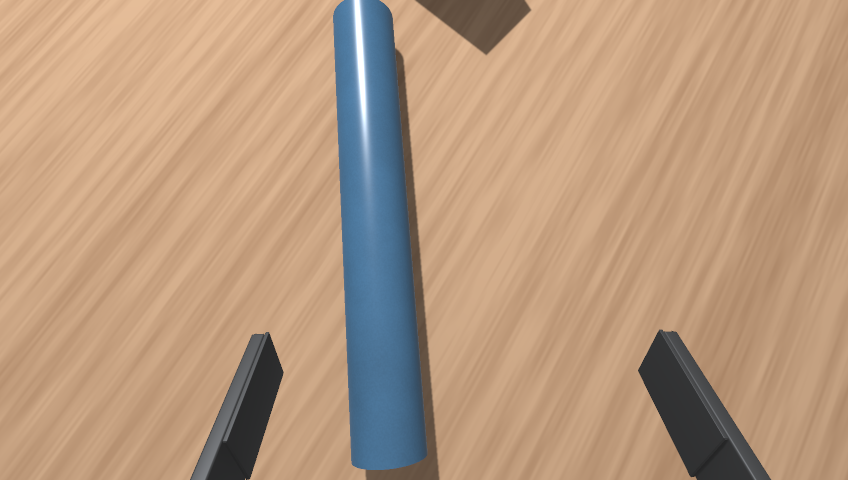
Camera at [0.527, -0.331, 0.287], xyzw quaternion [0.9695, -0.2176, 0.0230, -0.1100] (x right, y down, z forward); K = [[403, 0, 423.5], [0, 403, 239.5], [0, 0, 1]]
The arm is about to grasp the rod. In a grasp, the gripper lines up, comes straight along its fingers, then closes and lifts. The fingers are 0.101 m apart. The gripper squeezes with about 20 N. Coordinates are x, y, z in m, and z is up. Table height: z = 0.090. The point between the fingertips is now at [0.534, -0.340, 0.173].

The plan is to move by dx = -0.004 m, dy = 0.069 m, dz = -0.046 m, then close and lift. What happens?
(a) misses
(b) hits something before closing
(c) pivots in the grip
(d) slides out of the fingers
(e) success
d

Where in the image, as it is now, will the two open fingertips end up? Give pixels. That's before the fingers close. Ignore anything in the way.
[250, 197] and [491, 195]

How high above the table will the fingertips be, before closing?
0.037 m
